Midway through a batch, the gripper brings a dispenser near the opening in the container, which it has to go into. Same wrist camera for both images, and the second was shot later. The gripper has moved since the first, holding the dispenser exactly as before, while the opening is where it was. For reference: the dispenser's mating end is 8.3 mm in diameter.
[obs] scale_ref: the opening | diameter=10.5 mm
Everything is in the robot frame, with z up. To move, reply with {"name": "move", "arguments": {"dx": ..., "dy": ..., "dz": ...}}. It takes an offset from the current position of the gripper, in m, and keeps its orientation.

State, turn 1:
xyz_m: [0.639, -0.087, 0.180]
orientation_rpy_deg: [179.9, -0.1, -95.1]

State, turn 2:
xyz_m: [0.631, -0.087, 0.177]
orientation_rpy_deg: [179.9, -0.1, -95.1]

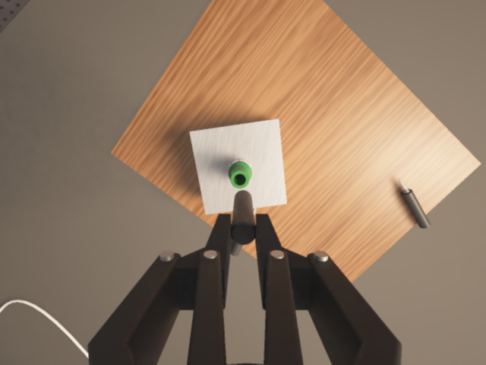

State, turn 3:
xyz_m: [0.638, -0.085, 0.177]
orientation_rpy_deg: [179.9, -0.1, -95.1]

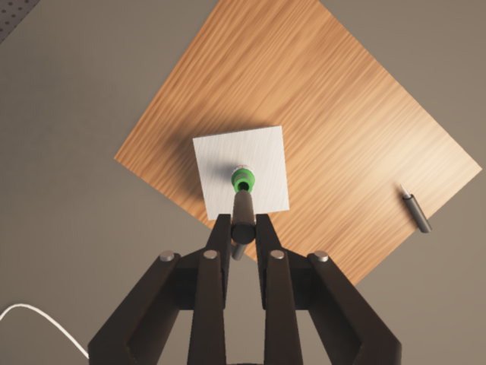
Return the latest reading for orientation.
[179.9, -0.1, -95.1]

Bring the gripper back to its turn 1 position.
{"name": "move", "arguments": {"dx": 0.001, "dy": -0.002, "dz": 0.003}}

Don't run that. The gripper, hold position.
{"name": "move", "arguments": {"dx": 0.000, "dy": 0.000, "dz": 0.000}}
